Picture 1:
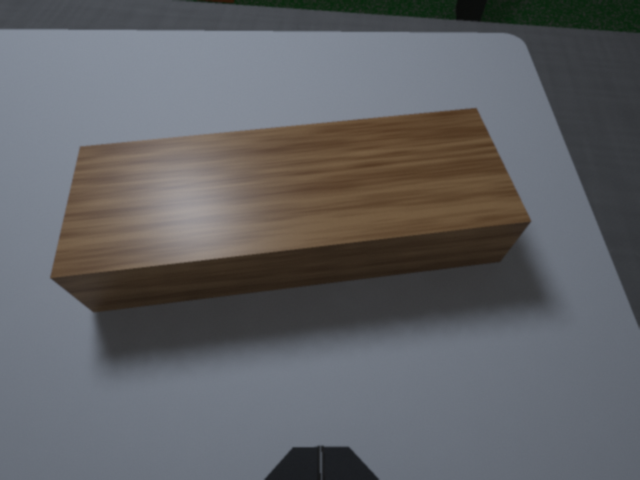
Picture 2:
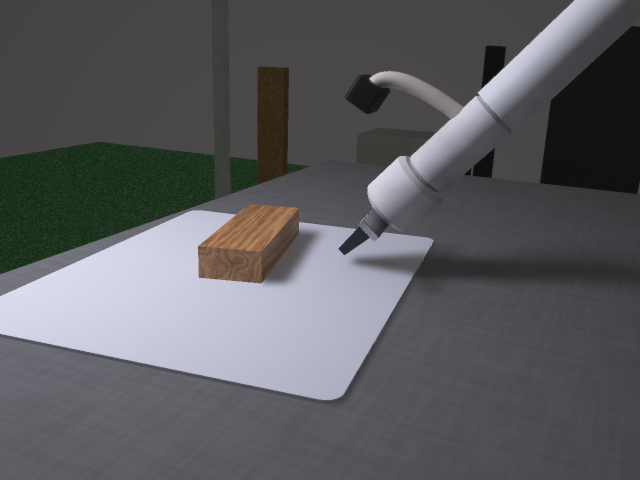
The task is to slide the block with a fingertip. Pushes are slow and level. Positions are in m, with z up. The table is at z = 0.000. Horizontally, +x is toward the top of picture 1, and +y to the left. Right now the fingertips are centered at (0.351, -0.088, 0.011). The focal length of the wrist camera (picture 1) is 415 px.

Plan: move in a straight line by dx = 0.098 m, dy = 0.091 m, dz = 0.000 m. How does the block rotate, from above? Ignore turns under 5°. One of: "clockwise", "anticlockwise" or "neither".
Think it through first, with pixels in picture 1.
The push goes from (320, 458) to (94, 183).
In picture 1, it goes mostly up.
The center of mass is at (293, 205). Projected to the push's height, it's at (294, 210).
The push's line passes left of the center of mass.
Pushing up, left of the center of mass, turns it clockwise.
Answer: clockwise
